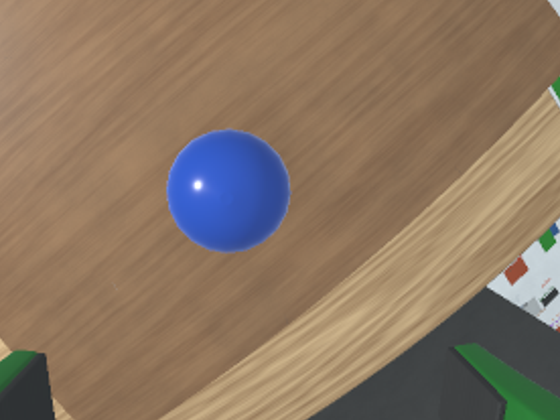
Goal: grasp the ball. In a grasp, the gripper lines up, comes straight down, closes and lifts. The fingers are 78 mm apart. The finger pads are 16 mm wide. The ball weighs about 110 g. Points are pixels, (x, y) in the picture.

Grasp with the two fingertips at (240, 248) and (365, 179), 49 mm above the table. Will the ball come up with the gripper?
No.
